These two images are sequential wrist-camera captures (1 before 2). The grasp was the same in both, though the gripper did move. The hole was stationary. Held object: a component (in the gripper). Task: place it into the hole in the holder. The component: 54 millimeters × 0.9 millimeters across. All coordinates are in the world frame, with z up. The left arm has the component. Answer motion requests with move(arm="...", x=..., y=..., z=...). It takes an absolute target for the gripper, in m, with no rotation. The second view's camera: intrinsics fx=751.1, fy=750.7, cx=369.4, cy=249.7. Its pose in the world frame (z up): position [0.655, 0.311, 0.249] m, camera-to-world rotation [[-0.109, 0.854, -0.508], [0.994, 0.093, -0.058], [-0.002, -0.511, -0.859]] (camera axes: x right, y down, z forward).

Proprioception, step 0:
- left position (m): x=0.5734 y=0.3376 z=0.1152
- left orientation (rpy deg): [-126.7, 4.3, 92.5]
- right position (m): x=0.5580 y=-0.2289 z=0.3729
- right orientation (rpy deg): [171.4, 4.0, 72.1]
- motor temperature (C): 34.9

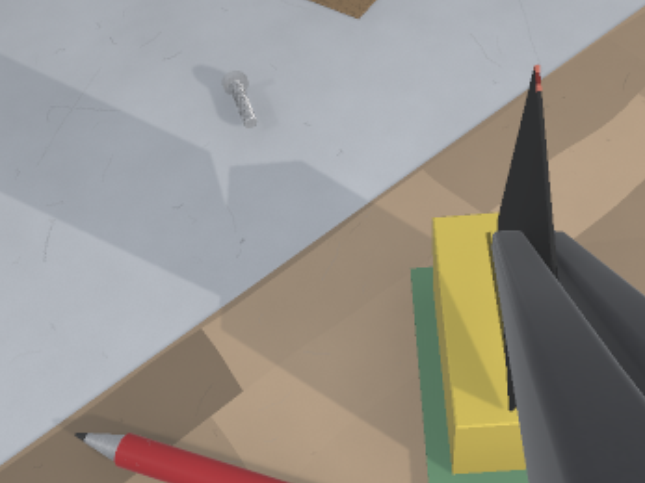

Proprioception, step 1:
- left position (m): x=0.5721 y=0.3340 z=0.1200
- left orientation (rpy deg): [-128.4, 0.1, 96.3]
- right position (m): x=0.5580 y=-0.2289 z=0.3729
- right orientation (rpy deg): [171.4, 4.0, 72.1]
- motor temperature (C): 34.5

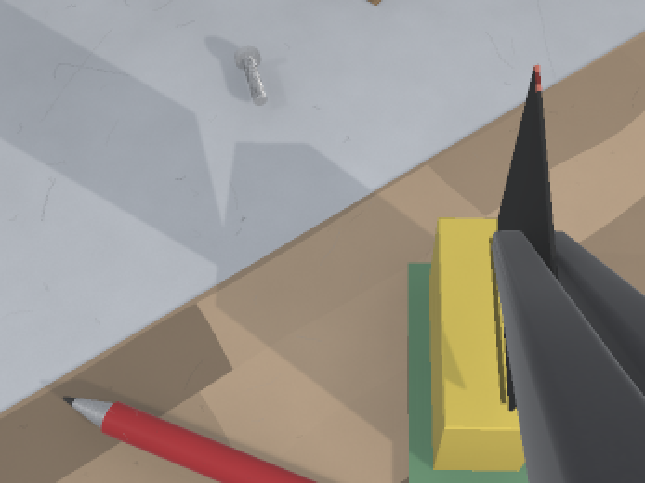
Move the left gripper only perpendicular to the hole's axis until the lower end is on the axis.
move(arm="left", x=0.5663, y=0.3337, z=0.1200)
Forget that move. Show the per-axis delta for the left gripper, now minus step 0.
x=-0.0013 y=-0.0036 z=0.0048
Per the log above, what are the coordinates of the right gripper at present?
x=0.5580 y=-0.2289 z=0.3729
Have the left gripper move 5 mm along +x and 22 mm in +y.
move(arm="left", x=0.5771, y=0.3560, z=0.1200)
